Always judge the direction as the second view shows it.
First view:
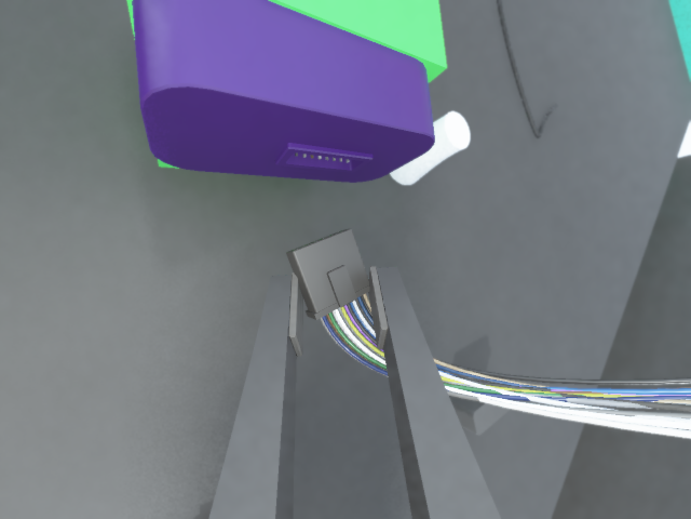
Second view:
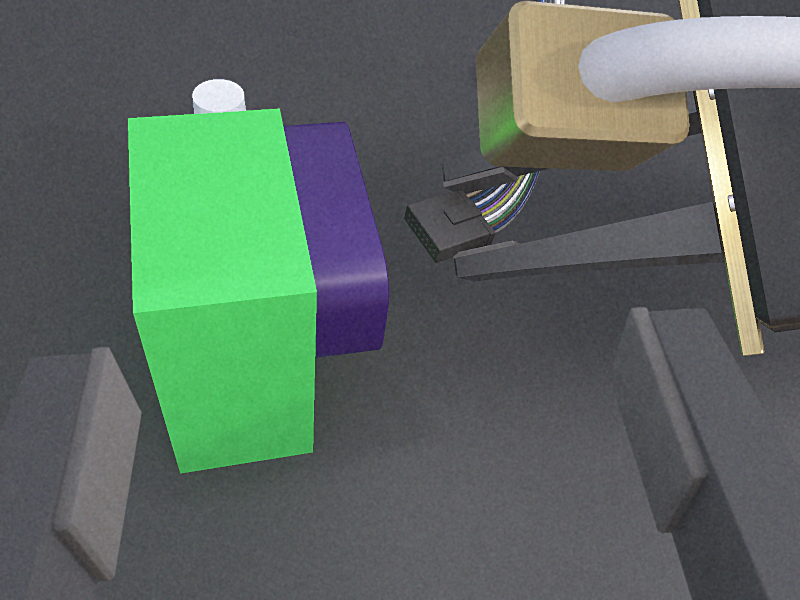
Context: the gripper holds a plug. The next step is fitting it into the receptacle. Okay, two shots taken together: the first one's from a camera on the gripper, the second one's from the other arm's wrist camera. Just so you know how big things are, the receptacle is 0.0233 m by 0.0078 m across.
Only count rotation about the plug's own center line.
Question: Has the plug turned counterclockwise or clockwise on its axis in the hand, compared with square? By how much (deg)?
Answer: counterclockwise, 28°
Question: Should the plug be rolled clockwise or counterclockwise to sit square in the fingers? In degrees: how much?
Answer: clockwise, 28°
